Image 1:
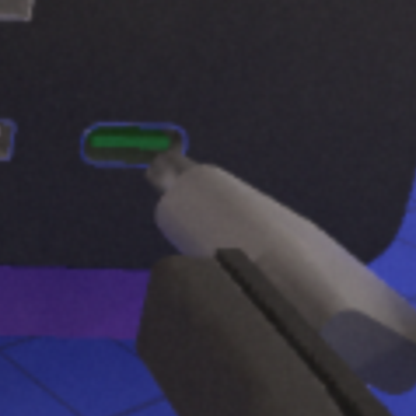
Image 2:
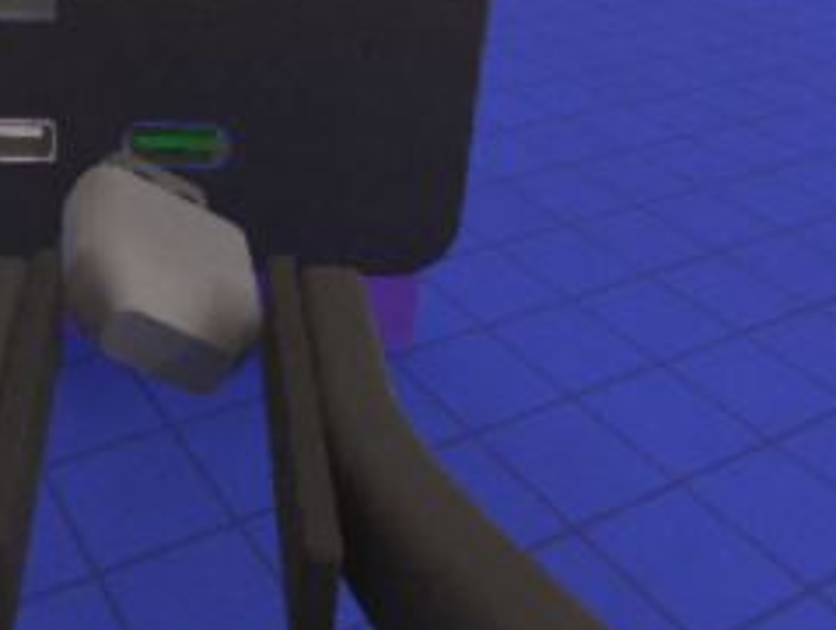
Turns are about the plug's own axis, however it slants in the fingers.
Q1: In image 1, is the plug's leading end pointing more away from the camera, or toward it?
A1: Away
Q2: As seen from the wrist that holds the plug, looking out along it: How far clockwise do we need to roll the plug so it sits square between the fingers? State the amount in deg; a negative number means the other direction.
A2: -29
